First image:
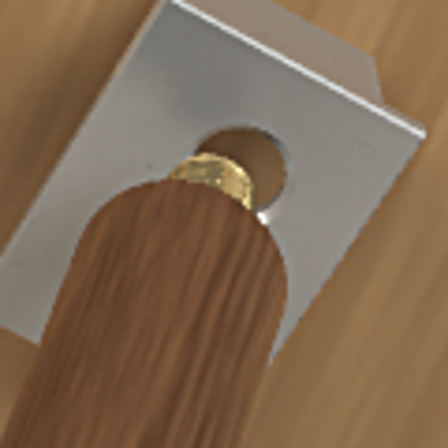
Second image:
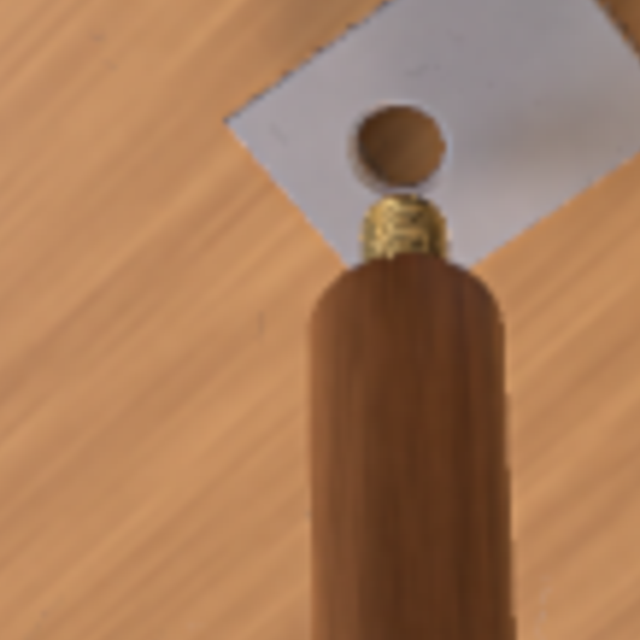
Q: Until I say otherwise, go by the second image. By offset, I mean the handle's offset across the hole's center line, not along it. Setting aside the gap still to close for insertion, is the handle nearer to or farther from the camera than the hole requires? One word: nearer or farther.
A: farther
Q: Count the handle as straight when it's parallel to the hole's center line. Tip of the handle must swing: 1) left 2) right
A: 2
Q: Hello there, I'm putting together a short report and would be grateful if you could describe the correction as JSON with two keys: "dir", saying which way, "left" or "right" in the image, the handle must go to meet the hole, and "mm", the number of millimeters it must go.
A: {"dir": "left", "mm": 2}
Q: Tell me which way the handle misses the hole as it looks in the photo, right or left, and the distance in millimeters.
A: Right, 2 millimeters
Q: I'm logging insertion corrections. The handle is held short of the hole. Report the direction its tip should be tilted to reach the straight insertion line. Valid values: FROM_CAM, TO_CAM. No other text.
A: FROM_CAM
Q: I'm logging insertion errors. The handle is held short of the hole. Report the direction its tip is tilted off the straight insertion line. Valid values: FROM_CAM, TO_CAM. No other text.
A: TO_CAM
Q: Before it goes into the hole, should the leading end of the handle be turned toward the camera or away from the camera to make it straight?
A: away
